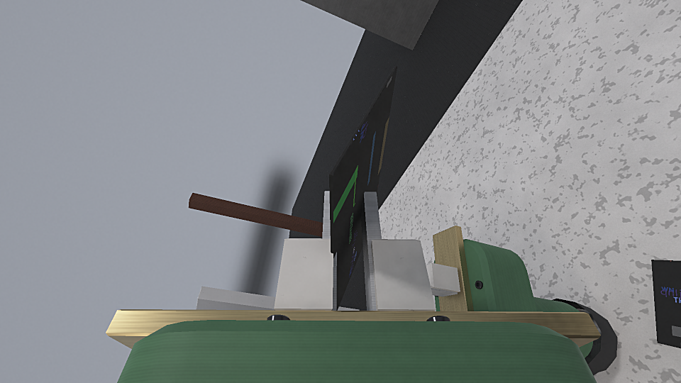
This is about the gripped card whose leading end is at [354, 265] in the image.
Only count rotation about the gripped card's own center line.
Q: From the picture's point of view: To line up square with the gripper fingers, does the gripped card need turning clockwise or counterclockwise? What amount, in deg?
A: Counterclockwise, 22 degrees
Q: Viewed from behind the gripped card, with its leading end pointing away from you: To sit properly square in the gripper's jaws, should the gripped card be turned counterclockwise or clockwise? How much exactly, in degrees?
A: Counterclockwise, 22 degrees
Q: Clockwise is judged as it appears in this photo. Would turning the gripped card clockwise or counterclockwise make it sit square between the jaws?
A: Counterclockwise
